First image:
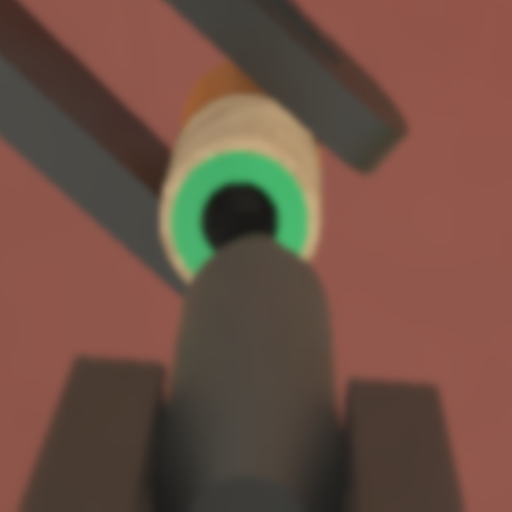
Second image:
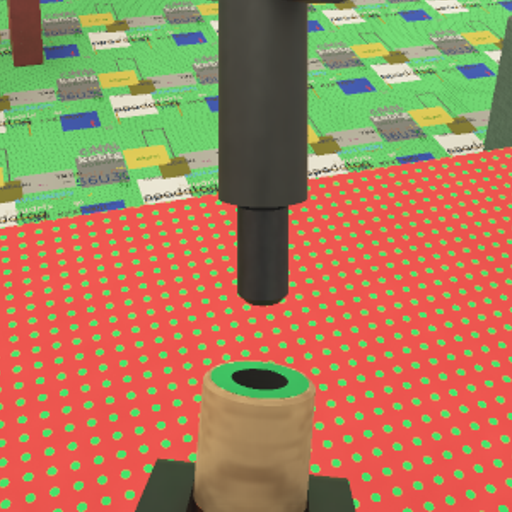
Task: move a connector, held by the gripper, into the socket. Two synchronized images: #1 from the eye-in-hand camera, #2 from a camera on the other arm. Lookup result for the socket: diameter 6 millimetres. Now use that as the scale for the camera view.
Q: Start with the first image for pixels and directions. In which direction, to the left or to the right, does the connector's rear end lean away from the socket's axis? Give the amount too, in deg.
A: 1° right
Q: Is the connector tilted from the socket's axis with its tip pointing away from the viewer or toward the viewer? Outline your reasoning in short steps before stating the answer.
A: Tip at [257, 272]
30 mm back along its center line: [251, 421]
If it were straight, that would be at [240, 477]
The difference has a component of 55.9 px toward the viewer
At about 19.04 px/mm, that's 55.9 / 19.04 = 2.9 mm
Its rear end leans asin(2.9 / 30) = 6° that way, so its tip points away from the viewer
Answer: away
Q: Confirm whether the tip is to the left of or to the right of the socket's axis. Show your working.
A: Tip at [257, 272], socket at [239, 221]
Gap along the axis ≈ 7.7 mm
Pushed straight in, it lands at [260, 234]
Its miss has a component of 21.8 px to the right
Scale that way ≈ 13.47 px/mm
Offset = 21.8 / 13.47 = 1.6 mm
Answer: right
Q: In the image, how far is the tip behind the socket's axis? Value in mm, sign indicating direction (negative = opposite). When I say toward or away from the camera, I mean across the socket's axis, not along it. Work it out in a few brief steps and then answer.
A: The first image: tip at [257, 272], socket at [239, 221]
The second image: tip at [262, 300], socket at [259, 379]
Let g be the gap along the axis, d the offset away from the first image's camera, and s the offset to the right in the first image
s ≈ 1.6 mm
In the first image it looks 3.1 mm out along the axis: 0.32 g + 0.95 d - 0.02 s = 3.1
In the second image it looks 7.8 mm out along the axis: 0.94 g + 0.2 d + 0.27 s = 7.8
Solving: g = 7.7 mm, d = 0.7 mm
Answer: 0.7
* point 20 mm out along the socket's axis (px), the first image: [227, 329]
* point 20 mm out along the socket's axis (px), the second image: [275, 187]
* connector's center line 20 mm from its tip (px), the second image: [262, 113]
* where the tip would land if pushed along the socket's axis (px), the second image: [256, 373]
